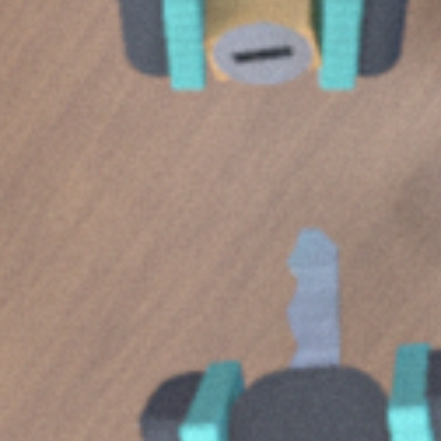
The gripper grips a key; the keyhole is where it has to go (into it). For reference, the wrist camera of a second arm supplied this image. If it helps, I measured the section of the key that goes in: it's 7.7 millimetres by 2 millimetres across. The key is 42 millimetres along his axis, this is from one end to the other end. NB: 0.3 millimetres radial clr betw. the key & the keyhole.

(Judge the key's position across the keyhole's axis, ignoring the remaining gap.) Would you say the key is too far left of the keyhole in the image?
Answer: No
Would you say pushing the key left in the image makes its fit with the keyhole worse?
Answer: No
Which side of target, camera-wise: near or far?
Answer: Far.
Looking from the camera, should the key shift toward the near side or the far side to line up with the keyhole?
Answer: Near side
